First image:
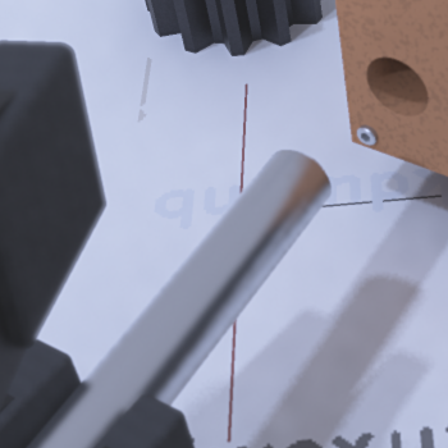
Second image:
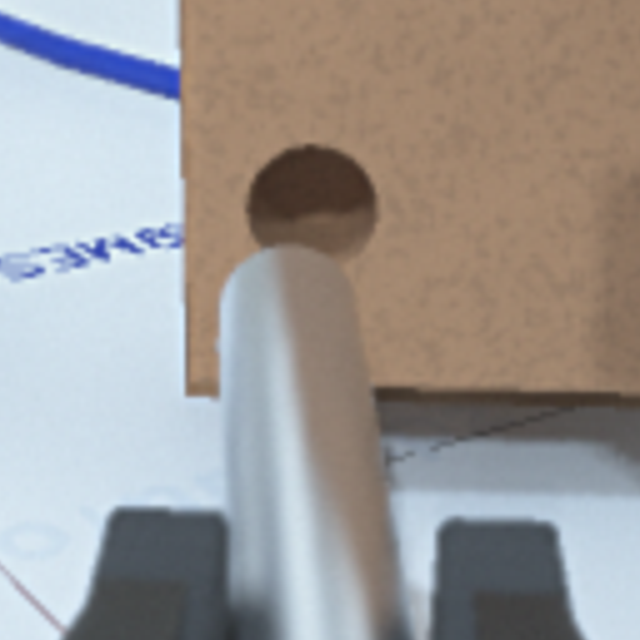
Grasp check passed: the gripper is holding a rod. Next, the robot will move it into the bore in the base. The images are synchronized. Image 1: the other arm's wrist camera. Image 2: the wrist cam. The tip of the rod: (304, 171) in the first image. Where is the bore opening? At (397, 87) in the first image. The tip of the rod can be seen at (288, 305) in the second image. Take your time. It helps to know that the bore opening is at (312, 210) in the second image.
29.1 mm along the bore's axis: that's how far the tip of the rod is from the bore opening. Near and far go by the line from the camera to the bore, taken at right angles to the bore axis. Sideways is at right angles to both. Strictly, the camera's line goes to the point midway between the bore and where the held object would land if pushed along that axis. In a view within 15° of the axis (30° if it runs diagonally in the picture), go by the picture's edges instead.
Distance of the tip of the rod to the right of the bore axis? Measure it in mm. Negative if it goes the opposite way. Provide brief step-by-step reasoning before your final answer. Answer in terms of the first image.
Tip at (304, 171), bore at (397, 87)
Gap along the axis ≈ 29.1 mm
Pushed straight in, it lands at (387, 80)
Its miss has a component of 11.5 px to the left
Scale that way ≈ 5.13 px/mm
Offset = 11.5 / 5.13 = 2.2 mm
So: -2.2
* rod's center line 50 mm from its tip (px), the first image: (135, 382)
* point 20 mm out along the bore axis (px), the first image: (342, 148)
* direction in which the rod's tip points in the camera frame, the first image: [0.40, -0.64, 0.66]
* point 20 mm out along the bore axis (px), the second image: (310, 279)
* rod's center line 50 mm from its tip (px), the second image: (314, 590)
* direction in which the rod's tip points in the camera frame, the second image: [-0.05, -0.57, 0.82]
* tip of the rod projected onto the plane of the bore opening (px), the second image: (293, 200)

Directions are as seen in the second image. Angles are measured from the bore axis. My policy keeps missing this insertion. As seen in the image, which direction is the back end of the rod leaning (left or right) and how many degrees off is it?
Right, 3 degrees

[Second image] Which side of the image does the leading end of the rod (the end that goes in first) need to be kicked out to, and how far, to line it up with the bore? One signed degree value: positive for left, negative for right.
-3°
